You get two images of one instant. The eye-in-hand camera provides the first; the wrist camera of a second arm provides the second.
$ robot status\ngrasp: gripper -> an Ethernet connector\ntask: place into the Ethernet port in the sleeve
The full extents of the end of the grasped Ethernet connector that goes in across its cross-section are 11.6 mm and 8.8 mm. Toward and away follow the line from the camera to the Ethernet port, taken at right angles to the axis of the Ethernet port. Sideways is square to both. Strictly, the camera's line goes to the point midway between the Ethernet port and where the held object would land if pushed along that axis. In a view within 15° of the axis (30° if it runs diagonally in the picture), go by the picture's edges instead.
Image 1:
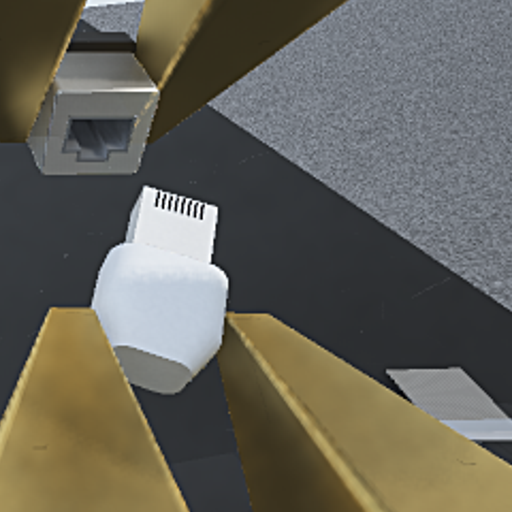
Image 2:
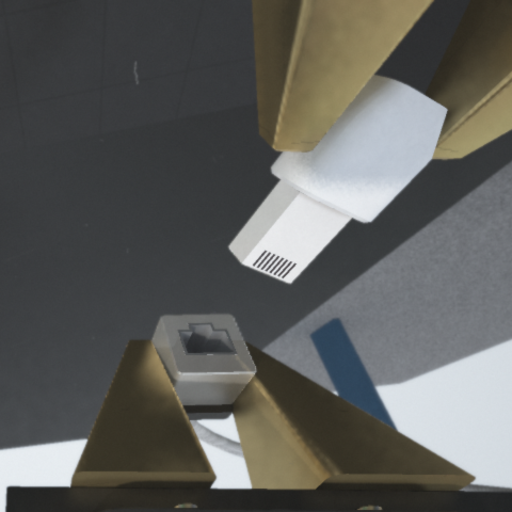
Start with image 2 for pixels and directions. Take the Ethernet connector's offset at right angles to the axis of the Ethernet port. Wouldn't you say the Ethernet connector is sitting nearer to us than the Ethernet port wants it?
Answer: Yes
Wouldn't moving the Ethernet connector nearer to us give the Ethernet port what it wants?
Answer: No
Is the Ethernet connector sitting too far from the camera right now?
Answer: No
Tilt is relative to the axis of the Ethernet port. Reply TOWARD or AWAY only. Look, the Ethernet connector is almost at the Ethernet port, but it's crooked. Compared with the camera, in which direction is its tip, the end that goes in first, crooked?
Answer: TOWARD
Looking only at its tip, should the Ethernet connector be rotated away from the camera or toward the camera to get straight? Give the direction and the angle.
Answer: Away from the camera, 23.9°
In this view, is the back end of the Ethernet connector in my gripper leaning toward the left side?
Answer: No
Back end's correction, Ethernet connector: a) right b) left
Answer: b
